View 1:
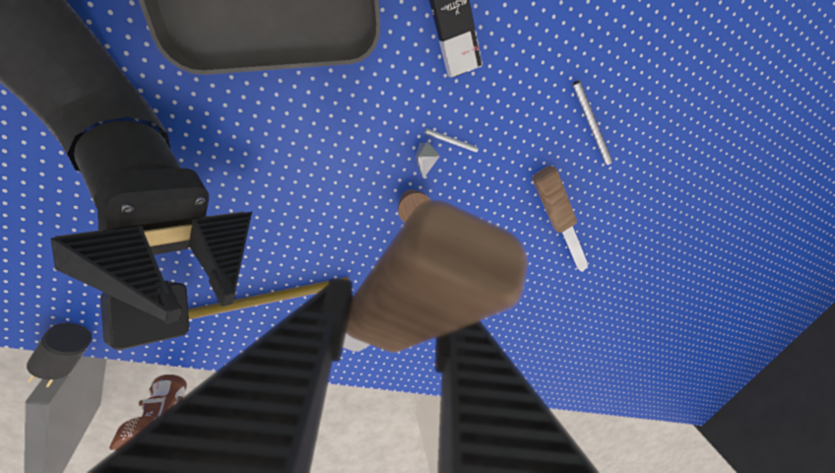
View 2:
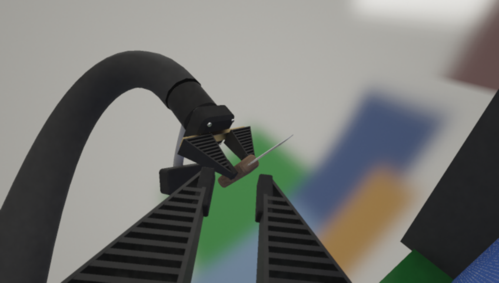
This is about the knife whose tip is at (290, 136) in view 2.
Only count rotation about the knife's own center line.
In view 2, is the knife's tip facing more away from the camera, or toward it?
Toward
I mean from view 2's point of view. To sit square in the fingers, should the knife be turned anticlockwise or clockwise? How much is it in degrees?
Clockwise, 12.2°
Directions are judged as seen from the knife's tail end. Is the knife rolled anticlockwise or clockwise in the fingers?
Clockwise
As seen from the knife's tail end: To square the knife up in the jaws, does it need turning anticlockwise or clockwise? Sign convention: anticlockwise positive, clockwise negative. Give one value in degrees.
12.2
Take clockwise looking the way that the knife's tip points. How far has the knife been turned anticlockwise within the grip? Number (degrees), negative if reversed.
-12.2
